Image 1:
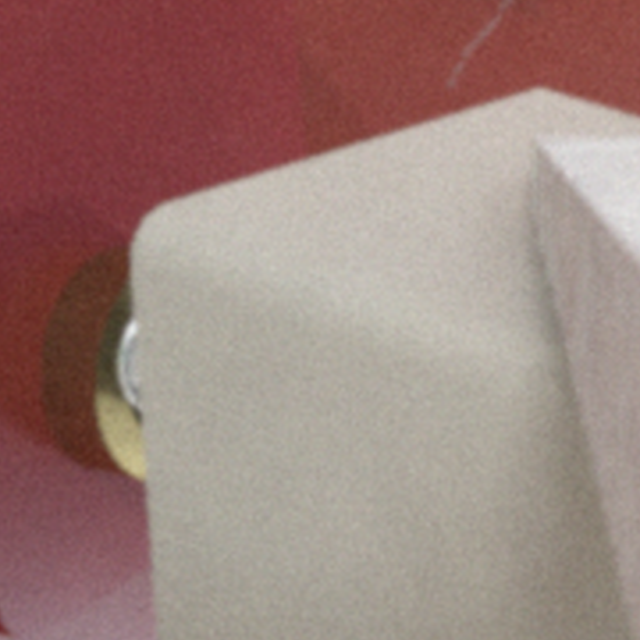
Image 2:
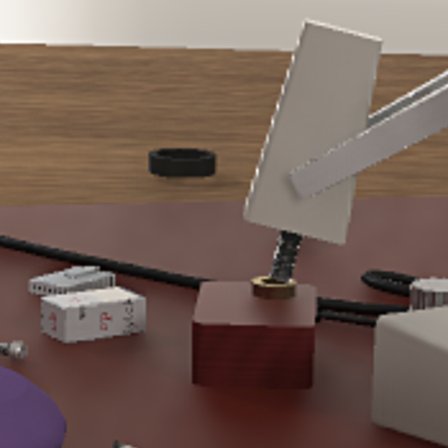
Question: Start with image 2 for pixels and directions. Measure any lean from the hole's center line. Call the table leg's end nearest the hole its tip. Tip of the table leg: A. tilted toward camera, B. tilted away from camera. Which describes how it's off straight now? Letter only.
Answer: A
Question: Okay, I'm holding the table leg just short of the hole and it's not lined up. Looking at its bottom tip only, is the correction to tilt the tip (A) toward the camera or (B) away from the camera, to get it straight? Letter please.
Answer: B
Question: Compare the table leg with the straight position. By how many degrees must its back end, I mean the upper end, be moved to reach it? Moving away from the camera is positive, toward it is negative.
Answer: -4°
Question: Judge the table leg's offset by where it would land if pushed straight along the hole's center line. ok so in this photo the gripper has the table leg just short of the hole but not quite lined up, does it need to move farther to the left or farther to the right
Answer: farther to the left
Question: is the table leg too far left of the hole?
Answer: no
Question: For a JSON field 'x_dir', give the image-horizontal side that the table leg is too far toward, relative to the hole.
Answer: right
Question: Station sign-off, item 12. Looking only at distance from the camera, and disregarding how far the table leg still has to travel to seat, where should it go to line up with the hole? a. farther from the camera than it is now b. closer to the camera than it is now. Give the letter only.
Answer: a
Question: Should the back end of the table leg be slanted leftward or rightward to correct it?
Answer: It should be slanted leftward.
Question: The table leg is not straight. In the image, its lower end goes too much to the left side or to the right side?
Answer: left
